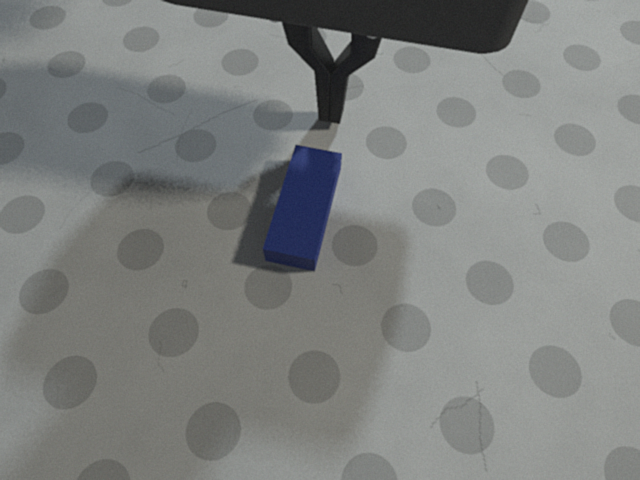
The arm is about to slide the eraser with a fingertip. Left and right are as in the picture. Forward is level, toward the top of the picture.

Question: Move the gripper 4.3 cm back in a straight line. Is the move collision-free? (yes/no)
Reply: no
